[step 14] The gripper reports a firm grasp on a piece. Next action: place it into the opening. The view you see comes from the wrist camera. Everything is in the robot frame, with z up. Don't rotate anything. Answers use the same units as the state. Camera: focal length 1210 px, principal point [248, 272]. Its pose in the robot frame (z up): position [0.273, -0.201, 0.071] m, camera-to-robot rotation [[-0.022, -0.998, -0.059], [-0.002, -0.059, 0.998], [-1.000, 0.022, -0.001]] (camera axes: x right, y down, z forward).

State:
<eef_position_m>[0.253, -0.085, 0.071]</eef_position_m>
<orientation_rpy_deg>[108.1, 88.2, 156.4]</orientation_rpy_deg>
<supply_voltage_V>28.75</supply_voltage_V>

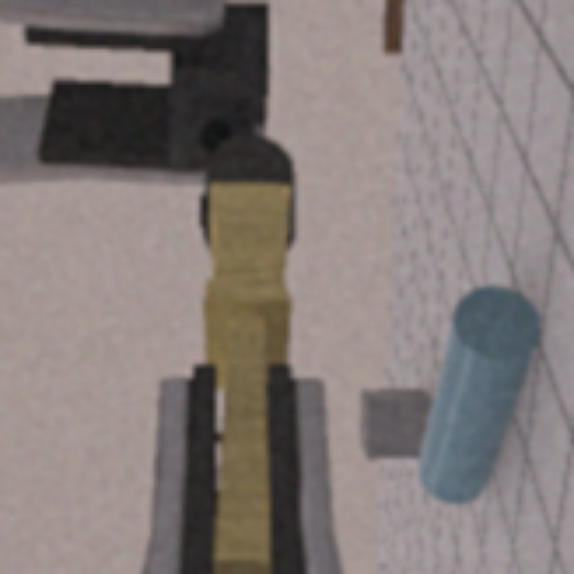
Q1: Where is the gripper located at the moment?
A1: [0.253, -0.085, 0.071]
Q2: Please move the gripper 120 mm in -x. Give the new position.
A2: [0.133, -0.085, 0.071]
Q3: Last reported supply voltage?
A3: 28.75 V
